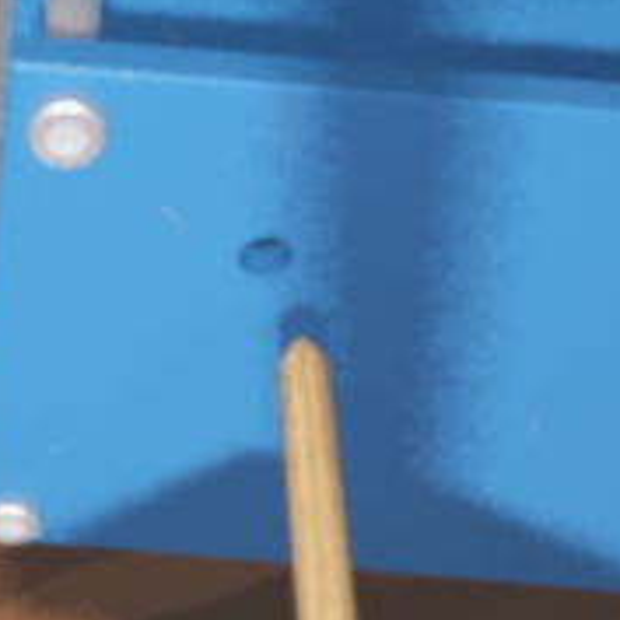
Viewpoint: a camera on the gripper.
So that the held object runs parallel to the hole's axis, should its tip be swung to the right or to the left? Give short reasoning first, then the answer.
Tip at (300, 345)
20 mm back along its center line: (317, 524)
If it were straight, that would be at (308, 523)
The difference has a component of 8.5 px to the right
At about 12.18 px/mm, that's 8.5 / 12.18 = 0.7 mm
Its back end leans asin(0.7 / 20) = 2° that way, so its tip points to the left
Answer: Right
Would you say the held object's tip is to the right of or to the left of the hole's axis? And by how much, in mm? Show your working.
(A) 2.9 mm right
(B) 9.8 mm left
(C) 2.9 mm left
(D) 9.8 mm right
Tip at (300, 345), hole at (264, 257)
Gap along the axis ≈ 10.6 mm
Pushed straight in, it lands at (296, 260)
Its miss has a component of 31.8 px to the right
Scale that way ≈ 10.97 px/mm
Offset = 31.8 / 10.97 = 2.9 mm
Answer: A
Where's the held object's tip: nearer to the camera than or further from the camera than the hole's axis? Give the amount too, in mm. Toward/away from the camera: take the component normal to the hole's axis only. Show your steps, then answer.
Tip at (300, 345), hole at (264, 257)
Gap along the axis ≈ 10.6 mm
Pushed straight in, it lands at (296, 260)
Its miss has a component of 6.7 px further from the camera
Scale that way ≈ 7.86 px/mm
Offset = 6.7 / 7.86 = 0.9 mm
Answer: Further, 0.9 mm
